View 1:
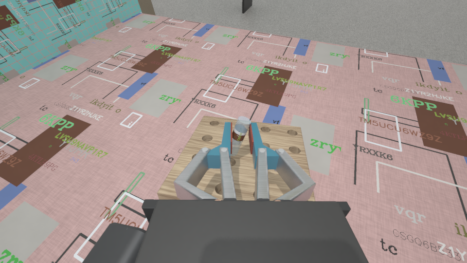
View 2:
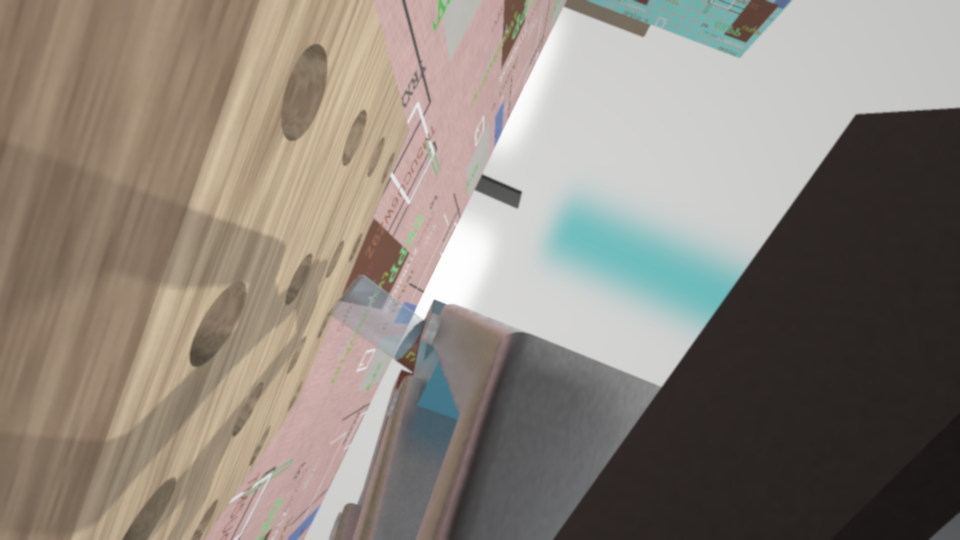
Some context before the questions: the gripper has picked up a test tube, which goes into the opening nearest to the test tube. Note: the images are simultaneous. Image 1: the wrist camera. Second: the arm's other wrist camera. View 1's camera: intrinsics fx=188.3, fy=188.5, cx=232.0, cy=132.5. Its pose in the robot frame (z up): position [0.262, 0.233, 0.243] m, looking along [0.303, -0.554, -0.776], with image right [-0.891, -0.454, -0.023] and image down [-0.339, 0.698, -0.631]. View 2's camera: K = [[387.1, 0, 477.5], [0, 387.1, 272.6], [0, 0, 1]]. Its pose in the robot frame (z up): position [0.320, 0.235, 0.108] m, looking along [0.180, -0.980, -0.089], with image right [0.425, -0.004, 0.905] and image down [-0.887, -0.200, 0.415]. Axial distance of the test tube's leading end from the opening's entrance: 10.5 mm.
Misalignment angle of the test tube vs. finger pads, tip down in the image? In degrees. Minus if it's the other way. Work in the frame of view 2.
-17
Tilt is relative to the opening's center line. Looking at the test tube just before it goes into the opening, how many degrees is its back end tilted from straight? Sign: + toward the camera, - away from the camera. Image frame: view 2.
-7°
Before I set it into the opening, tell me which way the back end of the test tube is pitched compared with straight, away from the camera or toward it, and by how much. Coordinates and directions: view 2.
Away from the camera by 7°
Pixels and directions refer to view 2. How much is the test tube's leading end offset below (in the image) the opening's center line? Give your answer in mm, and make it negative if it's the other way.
-0.9
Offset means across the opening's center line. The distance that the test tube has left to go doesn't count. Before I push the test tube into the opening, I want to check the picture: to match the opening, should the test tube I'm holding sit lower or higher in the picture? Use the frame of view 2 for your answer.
lower
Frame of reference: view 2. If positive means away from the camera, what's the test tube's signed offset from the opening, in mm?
+4.9 mm
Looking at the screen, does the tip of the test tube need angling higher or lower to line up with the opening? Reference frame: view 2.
Lower
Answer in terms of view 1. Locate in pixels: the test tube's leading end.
[231, 152]
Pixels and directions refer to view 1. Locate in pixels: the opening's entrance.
[229, 162]
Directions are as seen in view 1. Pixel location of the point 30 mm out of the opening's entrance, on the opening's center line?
[230, 140]
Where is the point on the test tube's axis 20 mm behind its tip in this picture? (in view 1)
[237, 138]
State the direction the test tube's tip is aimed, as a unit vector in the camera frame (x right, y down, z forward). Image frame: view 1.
[-0.31, 0.77, 0.56]
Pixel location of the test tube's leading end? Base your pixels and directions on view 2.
[344, 292]
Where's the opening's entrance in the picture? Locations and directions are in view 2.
[299, 279]
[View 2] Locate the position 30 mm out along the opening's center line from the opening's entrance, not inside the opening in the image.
[413, 323]
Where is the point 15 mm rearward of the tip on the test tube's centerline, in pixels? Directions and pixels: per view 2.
[390, 325]
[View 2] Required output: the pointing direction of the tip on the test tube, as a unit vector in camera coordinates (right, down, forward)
[-0.75, -0.61, -0.25]
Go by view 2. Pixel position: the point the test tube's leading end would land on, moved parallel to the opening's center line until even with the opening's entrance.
[305, 277]
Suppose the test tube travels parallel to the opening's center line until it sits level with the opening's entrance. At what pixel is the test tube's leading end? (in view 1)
[230, 159]
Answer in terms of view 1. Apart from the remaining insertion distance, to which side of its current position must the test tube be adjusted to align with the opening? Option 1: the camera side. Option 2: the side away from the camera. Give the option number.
1
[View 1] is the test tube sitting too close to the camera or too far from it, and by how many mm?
too far from the camera, 4.8 mm
